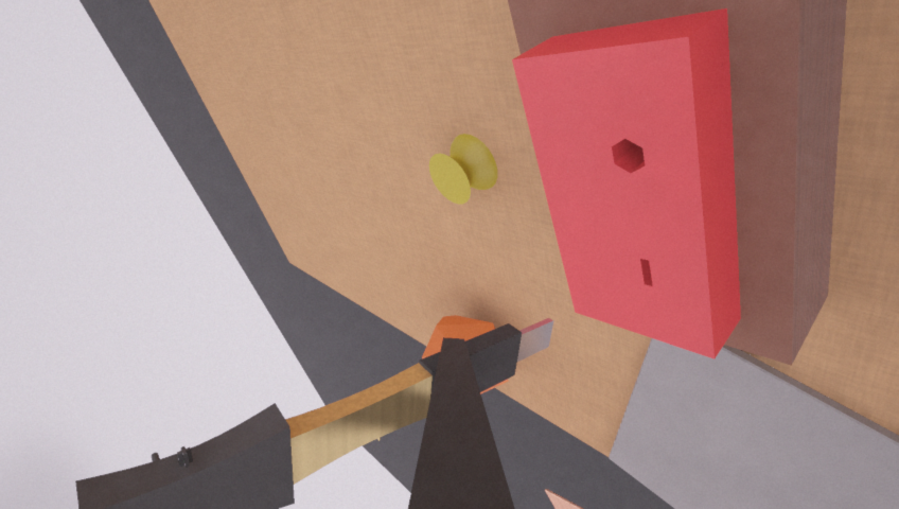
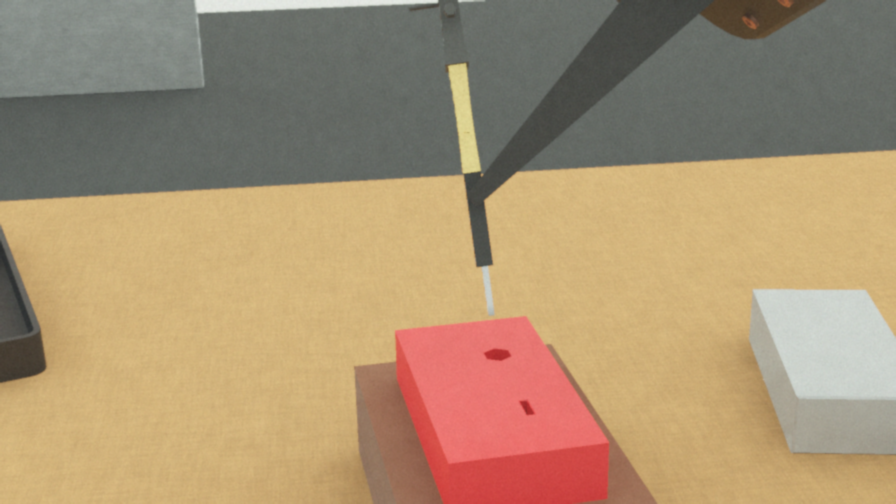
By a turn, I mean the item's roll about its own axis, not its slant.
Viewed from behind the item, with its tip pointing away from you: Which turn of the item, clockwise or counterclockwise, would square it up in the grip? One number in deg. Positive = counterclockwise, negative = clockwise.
0.0
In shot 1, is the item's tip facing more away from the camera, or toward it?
away
